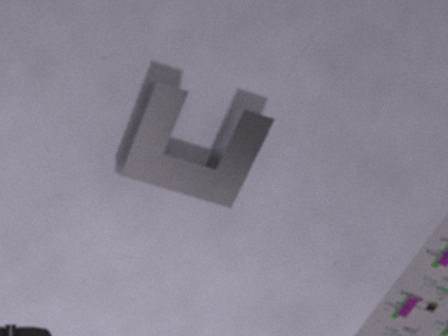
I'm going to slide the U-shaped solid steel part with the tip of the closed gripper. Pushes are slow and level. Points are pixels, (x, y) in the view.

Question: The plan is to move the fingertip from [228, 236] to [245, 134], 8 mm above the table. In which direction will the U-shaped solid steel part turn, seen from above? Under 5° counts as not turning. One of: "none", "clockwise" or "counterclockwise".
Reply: counterclockwise
